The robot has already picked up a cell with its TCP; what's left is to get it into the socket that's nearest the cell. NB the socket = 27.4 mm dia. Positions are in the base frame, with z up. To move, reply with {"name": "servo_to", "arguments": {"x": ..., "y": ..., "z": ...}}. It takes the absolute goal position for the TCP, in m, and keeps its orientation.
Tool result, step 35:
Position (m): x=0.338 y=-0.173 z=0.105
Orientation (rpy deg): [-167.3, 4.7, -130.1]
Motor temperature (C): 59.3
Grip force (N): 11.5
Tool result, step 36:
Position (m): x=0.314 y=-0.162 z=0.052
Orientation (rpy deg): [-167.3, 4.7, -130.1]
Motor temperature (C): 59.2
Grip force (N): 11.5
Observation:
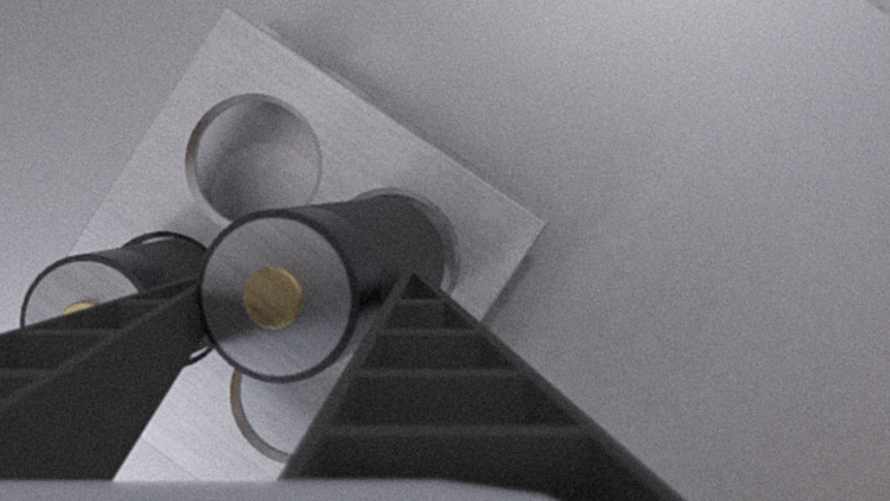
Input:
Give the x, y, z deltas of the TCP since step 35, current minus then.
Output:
x=-0.024 y=0.011 z=-0.053

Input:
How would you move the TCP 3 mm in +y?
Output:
{"name": "servo_to", "arguments": {"x": 0.314, "y": -0.159, "z": 0.052}}
